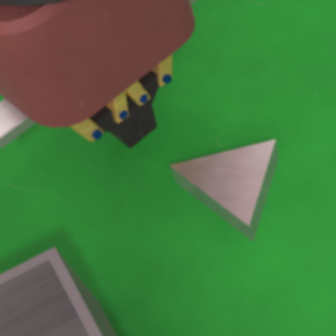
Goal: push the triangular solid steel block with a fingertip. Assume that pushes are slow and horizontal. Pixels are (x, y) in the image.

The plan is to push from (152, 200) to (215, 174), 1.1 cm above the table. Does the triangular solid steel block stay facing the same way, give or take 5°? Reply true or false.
false

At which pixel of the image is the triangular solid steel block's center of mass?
(233, 184)

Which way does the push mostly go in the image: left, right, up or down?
right
